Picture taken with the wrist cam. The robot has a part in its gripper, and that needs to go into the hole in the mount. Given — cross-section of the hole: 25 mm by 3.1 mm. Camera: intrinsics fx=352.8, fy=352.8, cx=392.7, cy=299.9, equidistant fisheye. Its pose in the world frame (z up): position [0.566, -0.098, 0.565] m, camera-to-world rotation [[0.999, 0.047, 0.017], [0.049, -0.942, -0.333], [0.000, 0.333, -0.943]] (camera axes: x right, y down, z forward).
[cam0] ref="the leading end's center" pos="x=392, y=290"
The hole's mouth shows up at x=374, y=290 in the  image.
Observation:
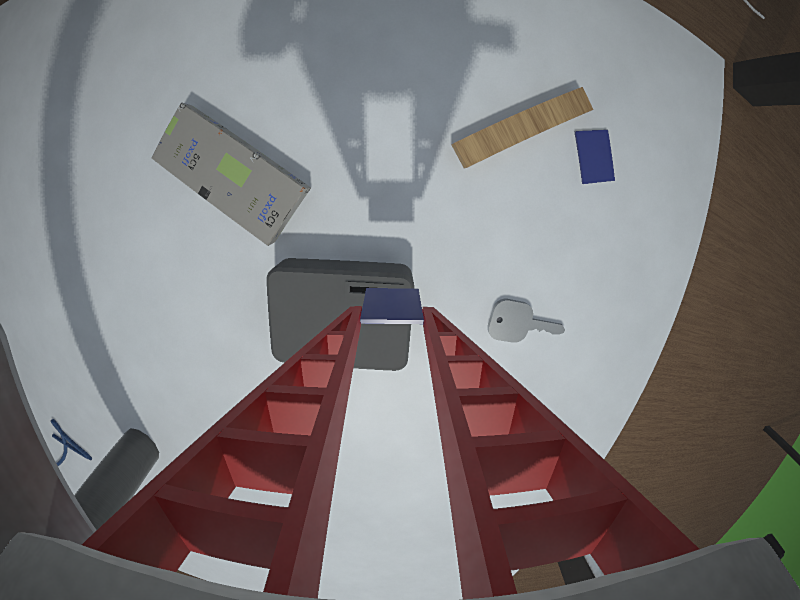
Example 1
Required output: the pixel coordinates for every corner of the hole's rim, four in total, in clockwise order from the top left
x=349, y=286, x=399, y=289, x=398, y=295, x=349, y=292
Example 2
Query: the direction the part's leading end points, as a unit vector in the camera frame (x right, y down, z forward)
[0.00, -0.40, 0.92]
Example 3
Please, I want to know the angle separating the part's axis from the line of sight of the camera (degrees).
22
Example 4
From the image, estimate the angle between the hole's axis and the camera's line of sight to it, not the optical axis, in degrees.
18
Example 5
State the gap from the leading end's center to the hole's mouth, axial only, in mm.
15.2
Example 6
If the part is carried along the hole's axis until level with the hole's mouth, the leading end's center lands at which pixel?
x=392, y=280
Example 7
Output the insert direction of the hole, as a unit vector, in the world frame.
[0.00, 0.00, -1.00]
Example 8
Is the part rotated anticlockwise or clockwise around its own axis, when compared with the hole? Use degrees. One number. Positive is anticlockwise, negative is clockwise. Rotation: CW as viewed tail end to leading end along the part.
3
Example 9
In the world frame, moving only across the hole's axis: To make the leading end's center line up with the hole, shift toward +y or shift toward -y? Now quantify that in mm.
5.6 mm -y
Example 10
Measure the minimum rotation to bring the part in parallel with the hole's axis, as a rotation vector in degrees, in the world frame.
[-4, 0, 0]
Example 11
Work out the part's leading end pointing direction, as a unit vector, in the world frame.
[0.00, 0.07, -1.00]
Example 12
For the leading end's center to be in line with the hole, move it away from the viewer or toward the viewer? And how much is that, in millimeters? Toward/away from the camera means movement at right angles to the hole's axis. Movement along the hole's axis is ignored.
6.0 mm away
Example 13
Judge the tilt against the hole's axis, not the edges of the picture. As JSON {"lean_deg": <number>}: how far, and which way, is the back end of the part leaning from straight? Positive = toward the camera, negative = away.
{"lean_deg": -4}
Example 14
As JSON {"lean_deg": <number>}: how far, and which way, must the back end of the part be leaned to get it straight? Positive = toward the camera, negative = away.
{"lean_deg": 4}
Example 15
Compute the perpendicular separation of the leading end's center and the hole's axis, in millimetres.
10.6
